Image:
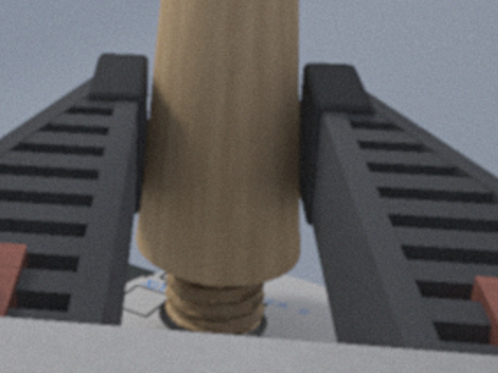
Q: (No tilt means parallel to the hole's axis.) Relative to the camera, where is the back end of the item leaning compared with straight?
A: Toward the camera
